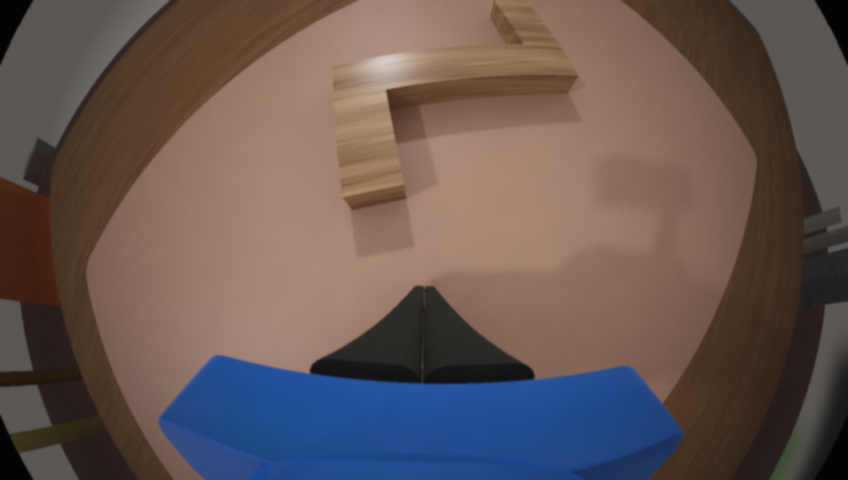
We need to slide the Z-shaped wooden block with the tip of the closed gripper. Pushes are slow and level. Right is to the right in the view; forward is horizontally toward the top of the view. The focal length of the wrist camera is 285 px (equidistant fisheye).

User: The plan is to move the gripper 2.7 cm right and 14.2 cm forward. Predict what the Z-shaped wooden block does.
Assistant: It slides along with almost no turn.

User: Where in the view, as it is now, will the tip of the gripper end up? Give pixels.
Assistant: (466, 65)
